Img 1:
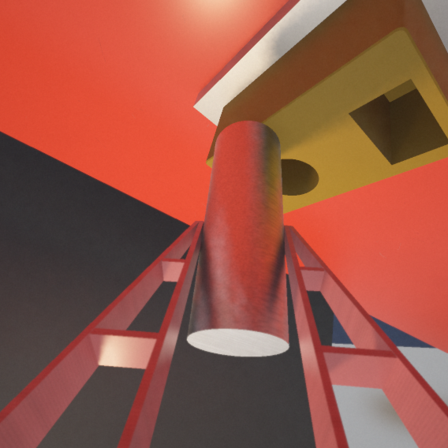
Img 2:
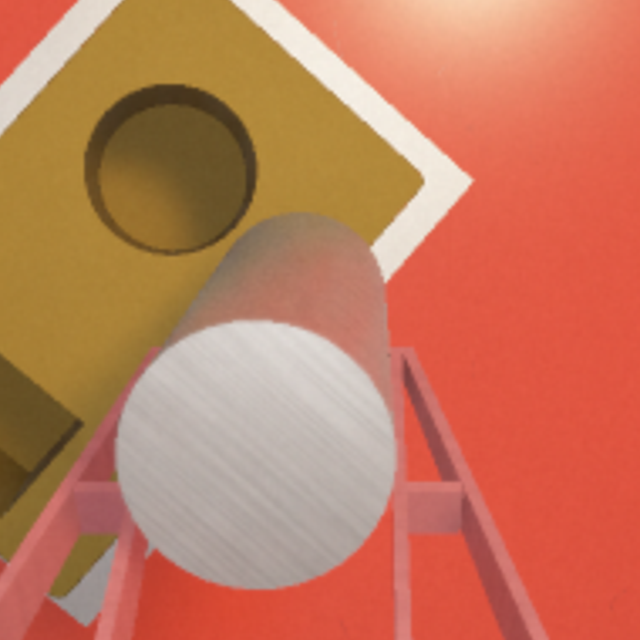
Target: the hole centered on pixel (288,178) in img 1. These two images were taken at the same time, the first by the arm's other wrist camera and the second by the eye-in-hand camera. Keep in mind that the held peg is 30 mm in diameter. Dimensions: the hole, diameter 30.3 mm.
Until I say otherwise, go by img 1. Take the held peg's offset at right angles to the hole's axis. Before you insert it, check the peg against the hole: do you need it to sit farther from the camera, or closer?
Farther
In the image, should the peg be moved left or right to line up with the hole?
Right
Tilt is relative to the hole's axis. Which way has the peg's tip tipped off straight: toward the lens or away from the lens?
Away from the lens, by 8°.
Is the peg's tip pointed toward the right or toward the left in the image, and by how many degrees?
Toward the left, 8°
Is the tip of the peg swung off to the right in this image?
No.
